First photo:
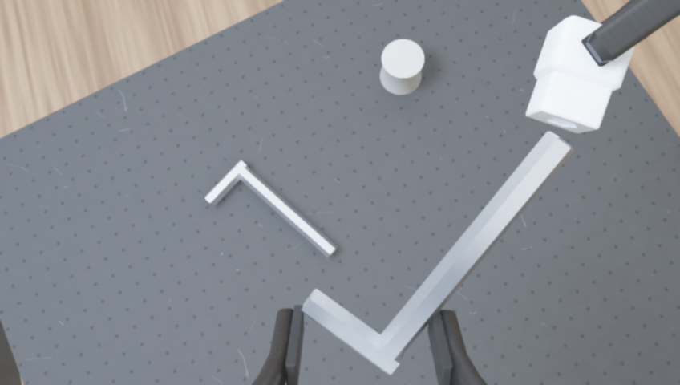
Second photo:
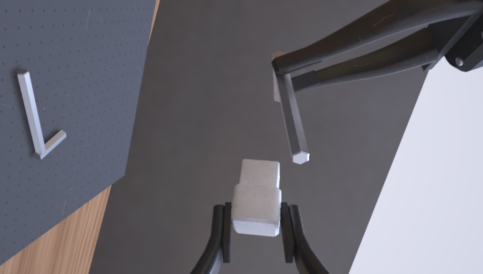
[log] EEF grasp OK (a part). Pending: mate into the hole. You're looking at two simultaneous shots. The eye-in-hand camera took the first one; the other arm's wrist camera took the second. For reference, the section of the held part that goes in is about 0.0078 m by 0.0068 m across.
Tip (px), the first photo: [561, 139]
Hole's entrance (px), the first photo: [560, 122]
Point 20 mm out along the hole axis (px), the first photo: [534, 194]
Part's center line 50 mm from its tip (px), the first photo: [431, 296]
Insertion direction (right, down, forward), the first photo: [0.32, -0.95, -0.03]
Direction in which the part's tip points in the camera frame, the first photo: [0.58, -0.78, -0.23]
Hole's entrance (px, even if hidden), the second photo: [261, 168]
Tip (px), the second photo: [300, 158]
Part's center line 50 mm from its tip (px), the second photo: [284, 84]
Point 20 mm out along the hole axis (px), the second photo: [266, 124]
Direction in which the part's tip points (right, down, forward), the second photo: [0.06, 0.69, -0.72]
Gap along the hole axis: 6.8 mm
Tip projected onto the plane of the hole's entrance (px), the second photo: [299, 173]
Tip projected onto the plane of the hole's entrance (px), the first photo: [571, 112]
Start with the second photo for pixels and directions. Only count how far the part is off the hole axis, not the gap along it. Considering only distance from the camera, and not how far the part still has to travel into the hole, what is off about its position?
It is too far from the camera
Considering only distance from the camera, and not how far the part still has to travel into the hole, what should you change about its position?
Move it closer to the camera
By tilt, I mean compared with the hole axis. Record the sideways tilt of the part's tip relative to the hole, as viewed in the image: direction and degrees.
Right, 11°
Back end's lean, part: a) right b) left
b
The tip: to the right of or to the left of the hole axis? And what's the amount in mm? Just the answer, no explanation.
Right, 15.2 mm
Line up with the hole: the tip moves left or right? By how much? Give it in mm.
Left, 15.2 mm
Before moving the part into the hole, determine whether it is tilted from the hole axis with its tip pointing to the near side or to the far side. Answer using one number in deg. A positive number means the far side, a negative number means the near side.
-18
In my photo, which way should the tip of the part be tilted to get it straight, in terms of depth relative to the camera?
Away from the camera
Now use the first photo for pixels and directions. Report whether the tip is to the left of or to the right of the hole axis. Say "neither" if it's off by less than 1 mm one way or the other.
Right
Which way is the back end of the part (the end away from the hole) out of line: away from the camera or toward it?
Away from the camera
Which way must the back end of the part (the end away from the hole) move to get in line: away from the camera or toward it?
Toward it
